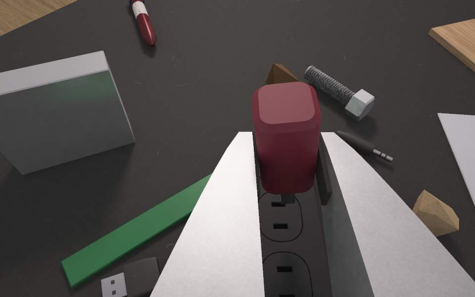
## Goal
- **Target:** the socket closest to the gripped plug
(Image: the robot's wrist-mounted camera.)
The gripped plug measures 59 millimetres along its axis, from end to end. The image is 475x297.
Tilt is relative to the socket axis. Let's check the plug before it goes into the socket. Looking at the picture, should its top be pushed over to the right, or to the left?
Right
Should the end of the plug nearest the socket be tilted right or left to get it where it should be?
left
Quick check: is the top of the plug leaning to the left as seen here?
Yes.
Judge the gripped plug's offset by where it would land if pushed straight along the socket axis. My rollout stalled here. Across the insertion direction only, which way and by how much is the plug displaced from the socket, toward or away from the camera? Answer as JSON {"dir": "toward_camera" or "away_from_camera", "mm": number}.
{"dir": "away_from_camera", "mm": 1}
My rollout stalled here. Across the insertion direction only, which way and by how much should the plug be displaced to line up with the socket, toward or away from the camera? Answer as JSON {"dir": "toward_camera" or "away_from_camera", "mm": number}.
{"dir": "toward_camera", "mm": 1}
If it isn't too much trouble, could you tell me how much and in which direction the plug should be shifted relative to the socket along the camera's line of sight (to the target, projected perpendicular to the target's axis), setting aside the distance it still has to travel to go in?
1 mm toward the camera
